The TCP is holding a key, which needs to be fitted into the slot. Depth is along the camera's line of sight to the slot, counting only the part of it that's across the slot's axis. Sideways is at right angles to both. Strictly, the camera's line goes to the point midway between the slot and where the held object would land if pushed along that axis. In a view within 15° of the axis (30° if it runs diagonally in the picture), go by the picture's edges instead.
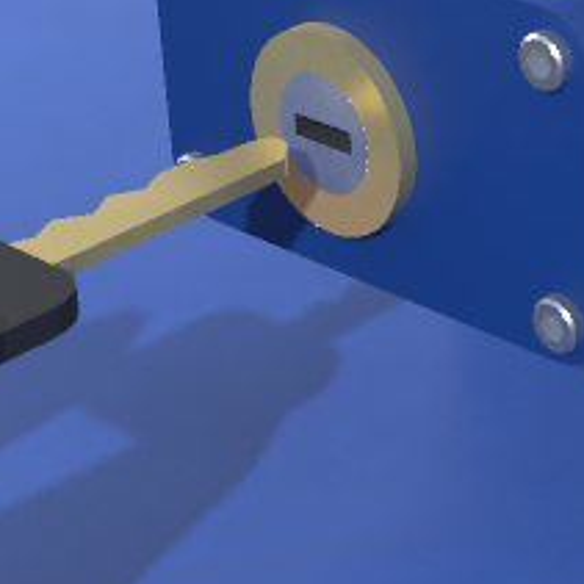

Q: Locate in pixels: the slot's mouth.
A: (323, 133)
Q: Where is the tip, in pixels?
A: (279, 148)
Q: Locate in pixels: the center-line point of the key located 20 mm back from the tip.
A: (132, 214)
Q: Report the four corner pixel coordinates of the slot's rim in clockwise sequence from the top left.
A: (294, 112), (350, 132), (352, 155), (296, 134)
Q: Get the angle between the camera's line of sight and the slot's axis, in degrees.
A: 54.3
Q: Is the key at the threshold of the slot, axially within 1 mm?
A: no
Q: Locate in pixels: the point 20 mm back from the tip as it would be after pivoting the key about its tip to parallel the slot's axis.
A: (132, 214)
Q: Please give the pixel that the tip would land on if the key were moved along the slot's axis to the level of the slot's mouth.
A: (319, 130)
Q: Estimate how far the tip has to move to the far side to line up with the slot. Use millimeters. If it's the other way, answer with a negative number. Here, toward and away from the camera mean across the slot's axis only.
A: -0.3
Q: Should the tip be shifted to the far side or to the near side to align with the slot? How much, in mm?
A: 0.3 mm to the near side
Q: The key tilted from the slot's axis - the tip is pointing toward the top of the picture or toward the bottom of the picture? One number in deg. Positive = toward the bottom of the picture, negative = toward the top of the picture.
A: 0.0
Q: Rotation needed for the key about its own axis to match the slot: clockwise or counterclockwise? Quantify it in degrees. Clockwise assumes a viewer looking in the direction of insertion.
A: 0.0°
